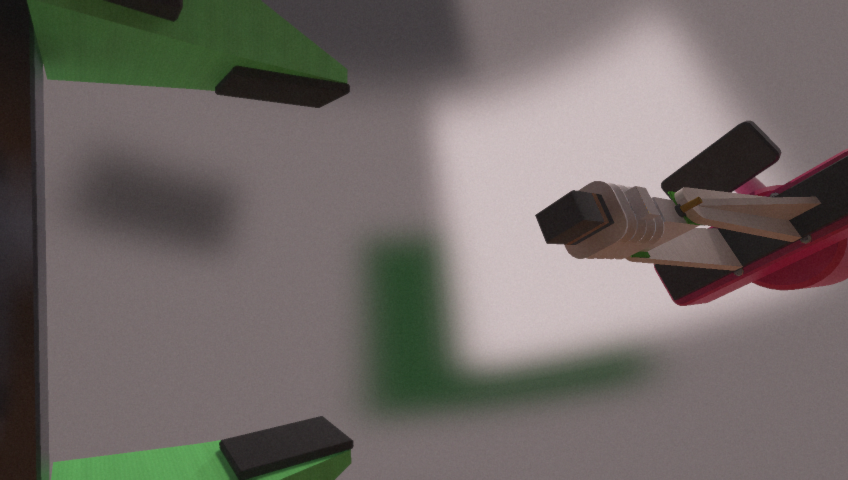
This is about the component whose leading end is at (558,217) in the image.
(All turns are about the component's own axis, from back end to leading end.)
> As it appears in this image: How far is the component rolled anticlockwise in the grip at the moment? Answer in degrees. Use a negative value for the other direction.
-4

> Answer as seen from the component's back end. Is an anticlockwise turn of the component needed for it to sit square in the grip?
No
